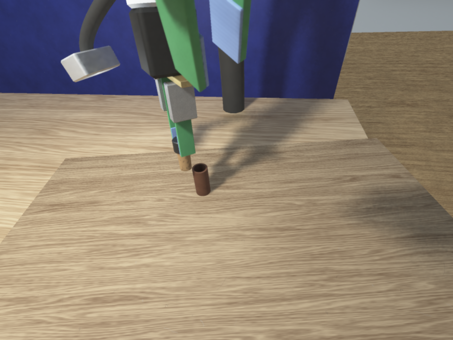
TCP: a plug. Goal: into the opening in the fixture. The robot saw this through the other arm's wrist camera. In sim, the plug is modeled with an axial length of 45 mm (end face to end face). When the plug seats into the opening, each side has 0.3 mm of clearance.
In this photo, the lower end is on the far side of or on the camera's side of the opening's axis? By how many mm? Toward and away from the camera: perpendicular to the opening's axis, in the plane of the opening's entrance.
Unclear from this view: probably between 9.0 mm to the camera's side and 1.0 mm to the far side. I'd look again from closer, or from another side.
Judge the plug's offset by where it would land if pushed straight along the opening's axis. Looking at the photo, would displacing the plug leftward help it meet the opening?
No
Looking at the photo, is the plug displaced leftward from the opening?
Yes
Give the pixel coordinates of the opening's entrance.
(199, 168)
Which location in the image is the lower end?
(186, 168)
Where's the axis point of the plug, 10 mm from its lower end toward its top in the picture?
(185, 161)
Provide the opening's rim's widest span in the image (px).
12
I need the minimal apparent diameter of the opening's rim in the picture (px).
8
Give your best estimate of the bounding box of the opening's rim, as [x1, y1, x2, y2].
[193, 164, 205, 172]
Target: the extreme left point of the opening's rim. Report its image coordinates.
(193, 169)
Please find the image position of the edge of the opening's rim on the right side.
(205, 167)
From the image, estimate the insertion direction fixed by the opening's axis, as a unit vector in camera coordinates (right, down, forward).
[0.05, 0.75, 0.66]
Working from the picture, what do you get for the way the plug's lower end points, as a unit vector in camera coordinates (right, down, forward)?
[0.04, 0.82, 0.56]
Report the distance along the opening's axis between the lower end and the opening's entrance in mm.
7.9 mm
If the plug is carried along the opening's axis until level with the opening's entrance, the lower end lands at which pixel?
(186, 172)
